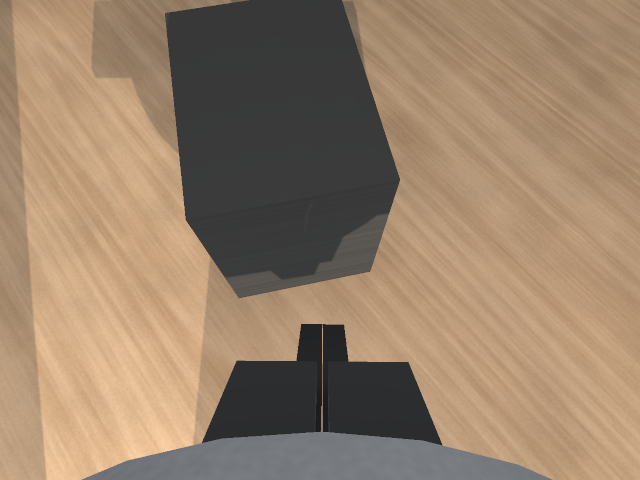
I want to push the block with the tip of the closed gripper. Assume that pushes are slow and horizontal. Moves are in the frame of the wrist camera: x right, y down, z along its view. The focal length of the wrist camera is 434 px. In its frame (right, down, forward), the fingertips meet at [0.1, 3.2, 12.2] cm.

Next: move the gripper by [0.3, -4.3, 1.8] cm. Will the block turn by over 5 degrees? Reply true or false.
true
